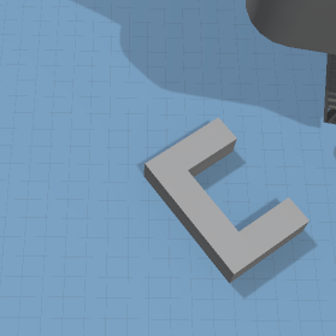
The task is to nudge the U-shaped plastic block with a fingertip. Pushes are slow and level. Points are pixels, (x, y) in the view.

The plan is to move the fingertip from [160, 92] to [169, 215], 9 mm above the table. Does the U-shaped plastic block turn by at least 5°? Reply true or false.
true
